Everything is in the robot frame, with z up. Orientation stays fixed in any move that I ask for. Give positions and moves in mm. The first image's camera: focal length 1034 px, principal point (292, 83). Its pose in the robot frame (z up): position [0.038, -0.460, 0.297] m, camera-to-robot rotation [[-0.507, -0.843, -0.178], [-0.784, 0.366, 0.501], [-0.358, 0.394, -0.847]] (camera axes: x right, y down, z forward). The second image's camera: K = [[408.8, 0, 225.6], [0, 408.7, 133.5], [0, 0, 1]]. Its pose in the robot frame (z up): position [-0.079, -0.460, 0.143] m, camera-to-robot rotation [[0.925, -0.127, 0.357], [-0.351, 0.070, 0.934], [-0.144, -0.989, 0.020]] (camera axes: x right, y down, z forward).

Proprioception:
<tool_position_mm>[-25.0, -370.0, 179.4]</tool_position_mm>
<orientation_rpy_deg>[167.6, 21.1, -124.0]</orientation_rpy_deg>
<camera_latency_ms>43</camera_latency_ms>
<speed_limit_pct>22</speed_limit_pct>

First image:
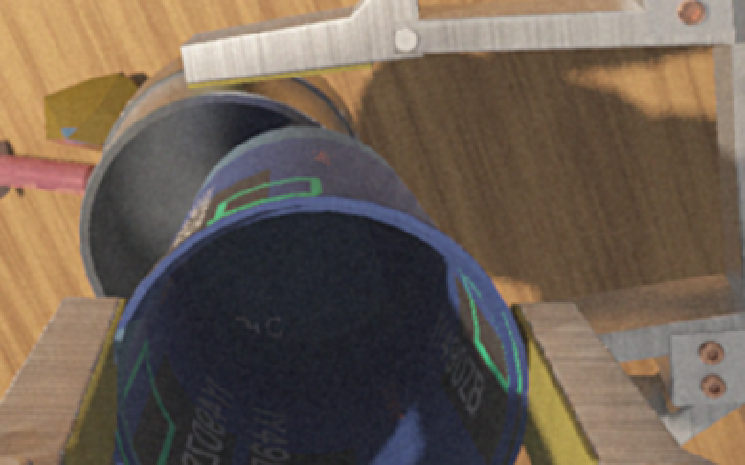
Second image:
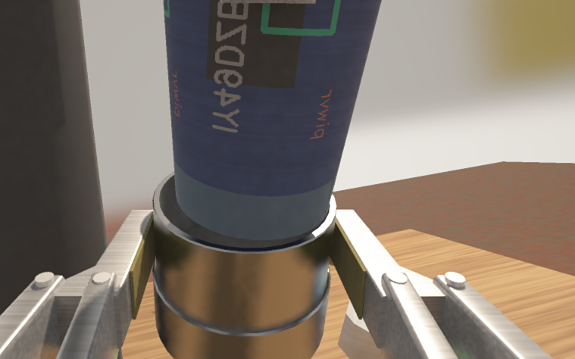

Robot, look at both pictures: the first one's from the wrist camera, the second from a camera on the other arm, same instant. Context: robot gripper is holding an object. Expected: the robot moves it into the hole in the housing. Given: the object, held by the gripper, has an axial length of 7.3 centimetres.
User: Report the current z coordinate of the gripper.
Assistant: 179.4

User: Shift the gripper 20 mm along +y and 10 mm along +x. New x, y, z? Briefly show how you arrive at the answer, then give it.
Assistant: Now at [-25.0, -370.0, 179.4]
Move by [10.0, 20.0, 0.0]
x: -25.0 + 10.0 = -15.0
y: -370.0 + 20.0 = -350.0
z: 179.4 + 0.0 = 179.4
Answer: [-15.0, -350.0, 179.4]
